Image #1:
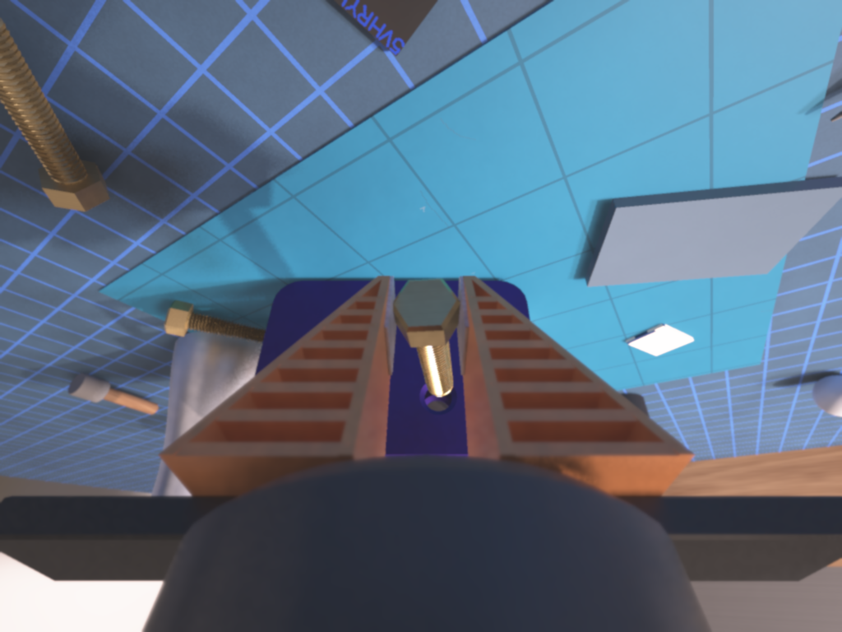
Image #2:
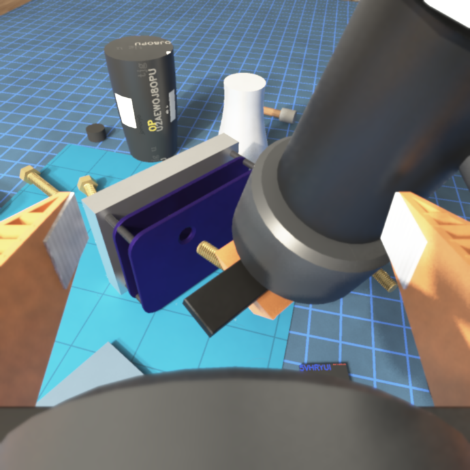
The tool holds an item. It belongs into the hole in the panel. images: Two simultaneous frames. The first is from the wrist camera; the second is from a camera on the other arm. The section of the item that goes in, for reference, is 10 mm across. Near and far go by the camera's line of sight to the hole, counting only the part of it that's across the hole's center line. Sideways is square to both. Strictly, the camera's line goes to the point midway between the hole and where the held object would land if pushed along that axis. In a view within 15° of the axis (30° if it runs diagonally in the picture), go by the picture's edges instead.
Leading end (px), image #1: (439, 384)
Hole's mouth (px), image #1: (438, 396)
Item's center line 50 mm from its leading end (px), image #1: (426, 312)
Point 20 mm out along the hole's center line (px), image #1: (439, 376)
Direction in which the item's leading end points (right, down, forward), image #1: [0.10, 0.51, 0.85]
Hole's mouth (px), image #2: (187, 235)
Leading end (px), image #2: (201, 247)
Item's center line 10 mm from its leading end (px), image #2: (213, 254)
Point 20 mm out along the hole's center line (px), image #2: (206, 251)
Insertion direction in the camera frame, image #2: [-0.69, -0.53, 0.49]
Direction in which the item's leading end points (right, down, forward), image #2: [-0.76, -0.47, 0.45]
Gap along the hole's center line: 16 mm
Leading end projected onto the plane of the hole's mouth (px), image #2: (186, 234)
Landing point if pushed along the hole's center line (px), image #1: (438, 399)
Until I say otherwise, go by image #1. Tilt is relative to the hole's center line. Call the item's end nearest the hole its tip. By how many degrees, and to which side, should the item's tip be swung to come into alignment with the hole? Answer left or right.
5 degrees, left
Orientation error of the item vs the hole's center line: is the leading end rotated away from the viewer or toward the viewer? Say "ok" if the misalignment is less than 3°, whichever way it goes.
ok
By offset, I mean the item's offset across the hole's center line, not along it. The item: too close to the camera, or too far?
Too close
